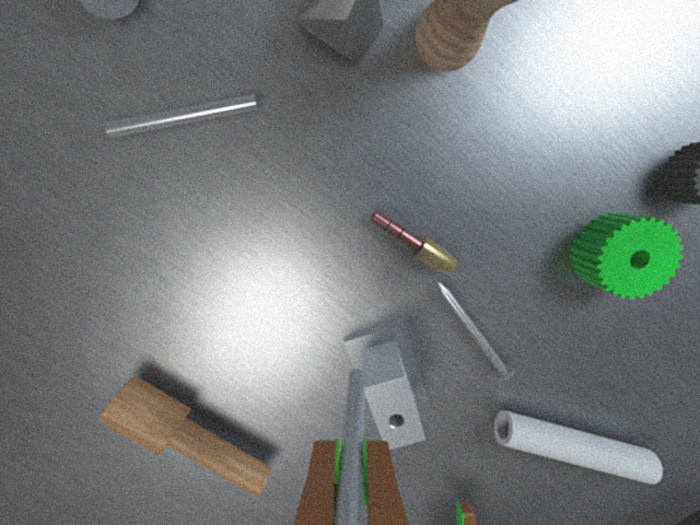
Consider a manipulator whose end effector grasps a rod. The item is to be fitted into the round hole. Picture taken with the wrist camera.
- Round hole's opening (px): (396, 421)
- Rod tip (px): (356, 375)
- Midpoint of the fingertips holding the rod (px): (351, 449)
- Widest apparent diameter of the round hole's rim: 15 px
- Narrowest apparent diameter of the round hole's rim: 13 px
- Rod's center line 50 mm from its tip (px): (349, 479)
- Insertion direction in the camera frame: [0.00, -0.24, 0.97]
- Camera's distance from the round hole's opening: 17.9 cm
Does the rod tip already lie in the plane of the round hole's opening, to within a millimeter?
No
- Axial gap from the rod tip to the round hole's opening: 9 mm
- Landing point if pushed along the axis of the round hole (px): (356, 364)
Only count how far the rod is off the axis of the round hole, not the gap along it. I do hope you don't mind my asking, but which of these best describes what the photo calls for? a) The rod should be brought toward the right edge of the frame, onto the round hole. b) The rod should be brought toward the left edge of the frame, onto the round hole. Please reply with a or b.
a
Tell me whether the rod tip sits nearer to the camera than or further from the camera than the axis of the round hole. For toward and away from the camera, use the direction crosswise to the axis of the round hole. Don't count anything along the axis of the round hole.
Nearer
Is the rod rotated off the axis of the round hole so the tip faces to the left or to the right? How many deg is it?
Right, 3 degrees
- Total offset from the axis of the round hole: 36 mm
